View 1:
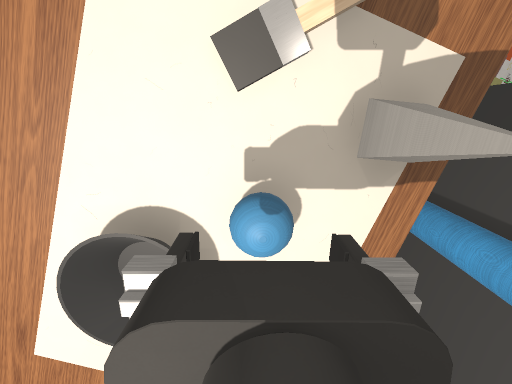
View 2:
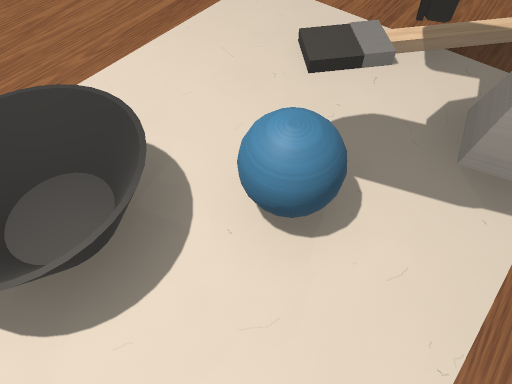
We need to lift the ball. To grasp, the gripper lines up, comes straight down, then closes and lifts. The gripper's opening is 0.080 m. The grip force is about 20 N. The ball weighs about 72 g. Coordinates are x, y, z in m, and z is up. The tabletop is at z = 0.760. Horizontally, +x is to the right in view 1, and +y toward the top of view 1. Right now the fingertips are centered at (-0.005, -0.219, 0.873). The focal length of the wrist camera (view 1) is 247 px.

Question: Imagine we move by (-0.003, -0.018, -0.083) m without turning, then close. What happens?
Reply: It's held firmly, and lifts cleanly.
